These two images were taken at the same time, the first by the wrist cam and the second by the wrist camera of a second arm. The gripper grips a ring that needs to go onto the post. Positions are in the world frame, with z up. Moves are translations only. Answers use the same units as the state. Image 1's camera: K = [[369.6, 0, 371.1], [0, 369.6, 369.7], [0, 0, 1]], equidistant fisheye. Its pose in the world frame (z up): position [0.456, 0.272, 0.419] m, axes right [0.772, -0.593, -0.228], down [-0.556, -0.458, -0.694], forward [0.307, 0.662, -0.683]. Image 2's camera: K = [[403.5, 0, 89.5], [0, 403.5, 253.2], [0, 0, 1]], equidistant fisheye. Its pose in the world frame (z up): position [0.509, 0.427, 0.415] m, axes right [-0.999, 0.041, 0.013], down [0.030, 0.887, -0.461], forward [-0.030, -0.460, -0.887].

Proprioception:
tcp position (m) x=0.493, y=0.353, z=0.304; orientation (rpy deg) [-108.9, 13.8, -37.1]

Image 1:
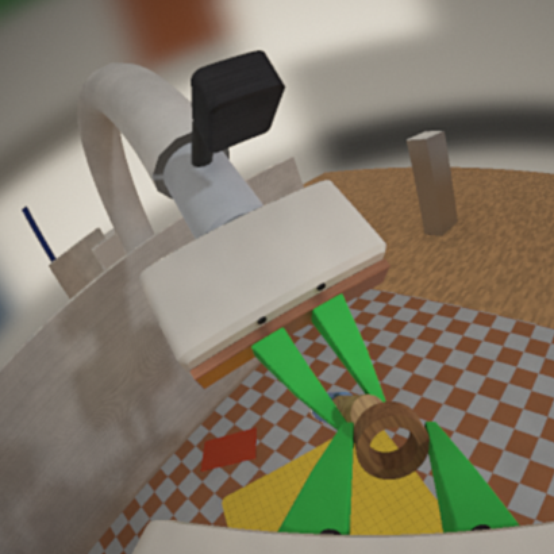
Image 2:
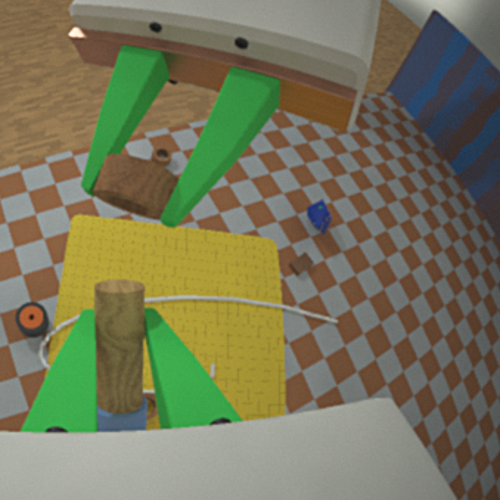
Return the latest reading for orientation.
[-108.9, 13.8, -37.1]

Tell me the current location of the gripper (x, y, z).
x=0.493, y=0.353, z=0.304

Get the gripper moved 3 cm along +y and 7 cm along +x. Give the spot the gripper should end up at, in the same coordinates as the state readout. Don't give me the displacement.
x=0.563, y=0.383, z=0.304

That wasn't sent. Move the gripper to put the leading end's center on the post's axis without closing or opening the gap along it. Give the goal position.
x=0.498, y=0.356, z=0.308
